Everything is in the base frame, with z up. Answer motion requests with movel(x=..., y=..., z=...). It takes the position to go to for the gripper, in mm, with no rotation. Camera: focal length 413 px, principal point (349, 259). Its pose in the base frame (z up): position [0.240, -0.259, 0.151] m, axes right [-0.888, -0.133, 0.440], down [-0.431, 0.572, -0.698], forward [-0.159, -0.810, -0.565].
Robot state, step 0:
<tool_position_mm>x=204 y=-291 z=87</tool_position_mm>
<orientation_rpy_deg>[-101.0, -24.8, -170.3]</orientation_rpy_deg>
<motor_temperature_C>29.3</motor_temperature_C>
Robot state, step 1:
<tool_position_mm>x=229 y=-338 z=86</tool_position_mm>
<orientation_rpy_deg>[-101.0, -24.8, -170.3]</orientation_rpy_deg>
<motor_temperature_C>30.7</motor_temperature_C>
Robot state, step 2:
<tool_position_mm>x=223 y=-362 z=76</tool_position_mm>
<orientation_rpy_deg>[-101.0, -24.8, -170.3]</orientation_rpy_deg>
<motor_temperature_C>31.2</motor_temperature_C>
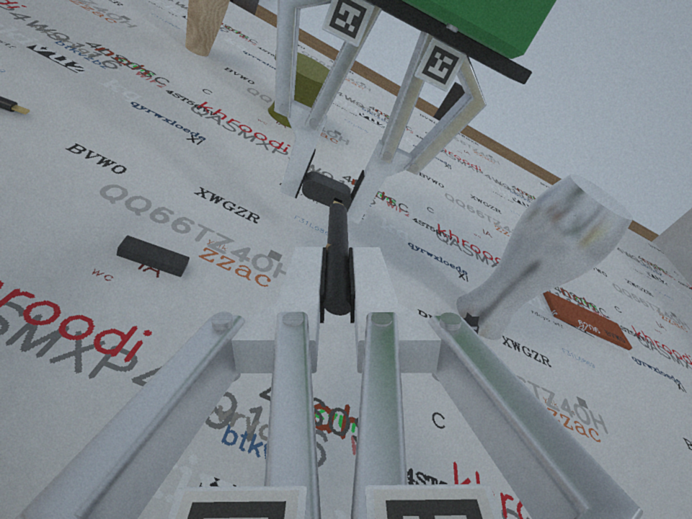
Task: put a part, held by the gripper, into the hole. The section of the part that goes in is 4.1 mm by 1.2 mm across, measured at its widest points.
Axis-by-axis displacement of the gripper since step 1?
x=-6 y=-24 z=-10
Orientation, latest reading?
[-101.0, -24.8, -170.3]
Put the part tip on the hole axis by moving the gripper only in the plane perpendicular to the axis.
movel(x=217, y=-360, z=63)
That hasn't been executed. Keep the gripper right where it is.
movel(x=223, y=-362, z=76)
